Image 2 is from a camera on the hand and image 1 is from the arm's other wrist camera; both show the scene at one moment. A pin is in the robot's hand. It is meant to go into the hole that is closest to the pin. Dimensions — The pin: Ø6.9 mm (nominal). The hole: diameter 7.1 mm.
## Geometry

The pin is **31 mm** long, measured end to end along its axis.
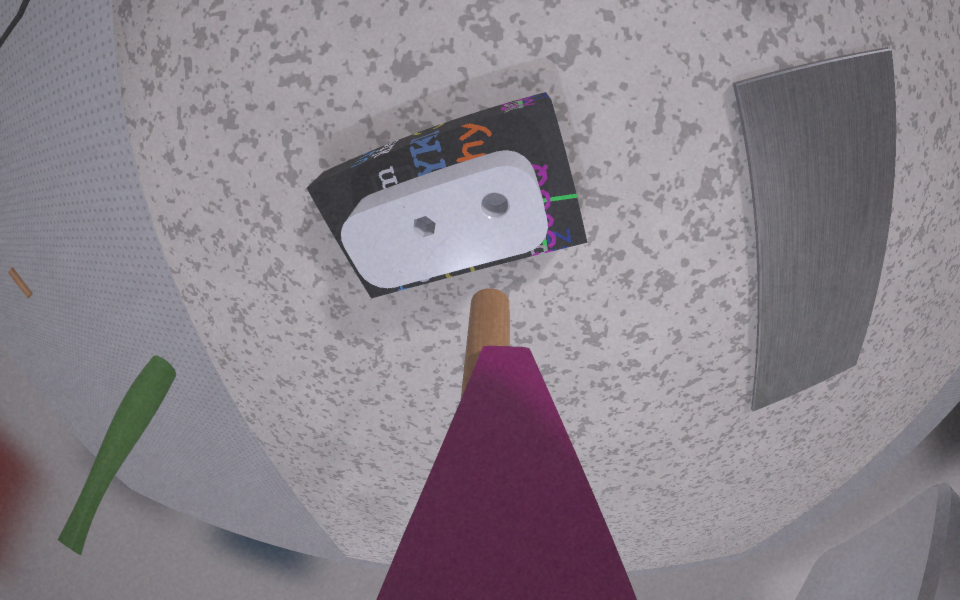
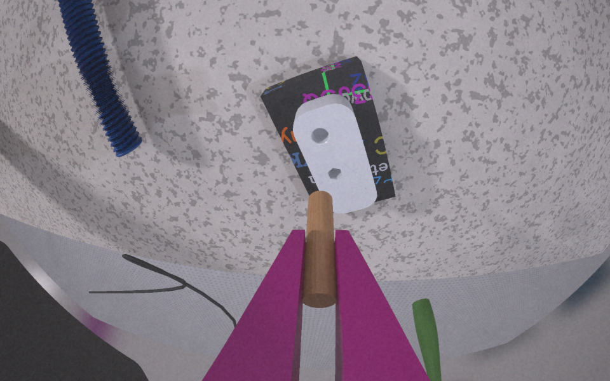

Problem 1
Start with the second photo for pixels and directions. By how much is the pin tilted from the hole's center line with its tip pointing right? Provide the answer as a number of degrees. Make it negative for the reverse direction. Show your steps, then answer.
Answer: Tip at x=320, y=200
30 mm back along its center line: x=319, y=296
If it were straight, that would be at x=319, y=296
The difference has a component of 0.0 px right
At about 4.95 px/mm, that's 0.0 / 4.95 = 0.0 mm
Its back end leans asin(0.0 / 30) = 0° that way
Final answer: 0
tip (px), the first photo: x=490, y=303
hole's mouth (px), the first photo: x=494, y=205
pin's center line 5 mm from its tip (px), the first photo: x=489, y=322
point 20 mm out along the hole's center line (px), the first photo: x=492, y=244
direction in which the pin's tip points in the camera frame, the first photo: [0.05, -0.63, 0.77]
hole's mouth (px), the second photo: x=320, y=136
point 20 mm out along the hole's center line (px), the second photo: x=320, y=161
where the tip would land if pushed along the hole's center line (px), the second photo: x=320, y=136
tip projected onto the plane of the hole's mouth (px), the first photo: x=494, y=206
